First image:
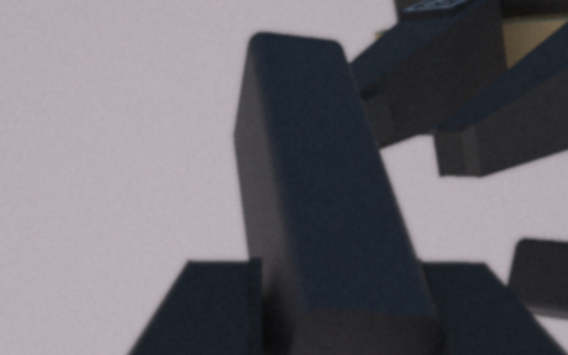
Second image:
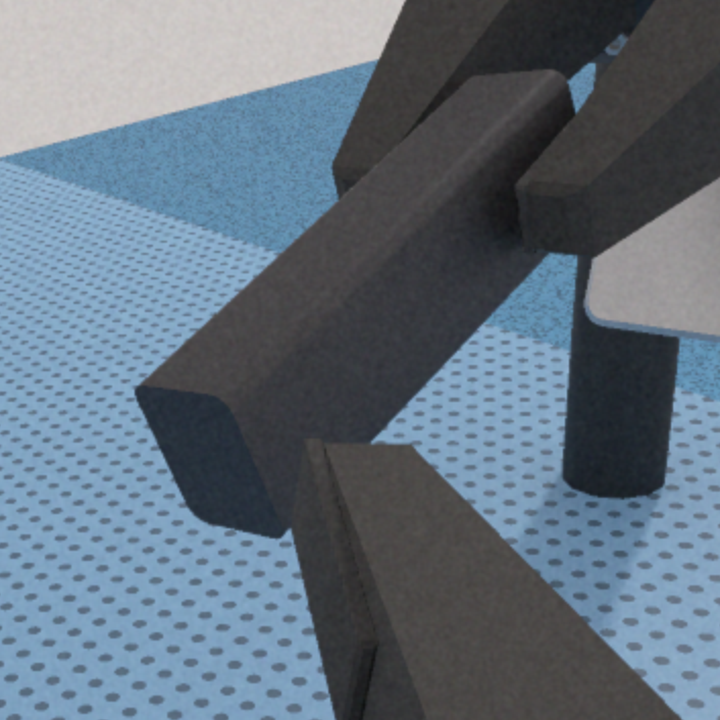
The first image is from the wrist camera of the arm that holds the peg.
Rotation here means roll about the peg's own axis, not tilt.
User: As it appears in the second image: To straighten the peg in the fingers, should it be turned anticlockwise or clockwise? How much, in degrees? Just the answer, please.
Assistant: 9° clockwise
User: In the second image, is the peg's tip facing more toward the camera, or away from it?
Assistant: Toward
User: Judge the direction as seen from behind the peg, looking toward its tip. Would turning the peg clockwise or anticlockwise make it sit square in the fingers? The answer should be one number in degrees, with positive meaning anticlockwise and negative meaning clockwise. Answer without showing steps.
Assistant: 9
